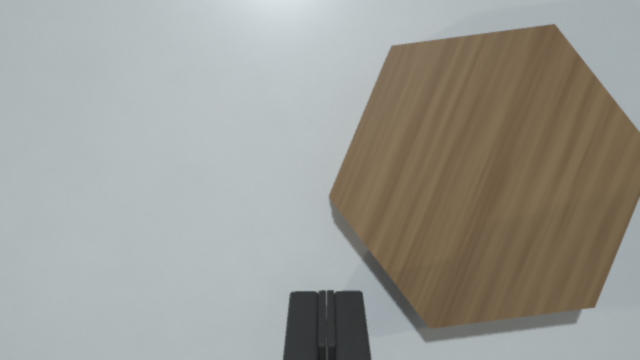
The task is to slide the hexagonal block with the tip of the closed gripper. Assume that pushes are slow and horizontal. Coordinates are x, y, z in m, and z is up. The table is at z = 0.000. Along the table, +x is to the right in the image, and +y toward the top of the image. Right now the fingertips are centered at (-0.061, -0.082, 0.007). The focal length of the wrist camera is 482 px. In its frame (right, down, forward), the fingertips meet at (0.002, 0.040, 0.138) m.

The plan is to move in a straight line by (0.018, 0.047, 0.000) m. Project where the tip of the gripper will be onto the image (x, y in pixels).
(389, 154)

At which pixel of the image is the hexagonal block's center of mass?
(484, 176)

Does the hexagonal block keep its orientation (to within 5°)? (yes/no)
no

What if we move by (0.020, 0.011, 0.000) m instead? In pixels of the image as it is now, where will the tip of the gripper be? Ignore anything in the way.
(395, 282)
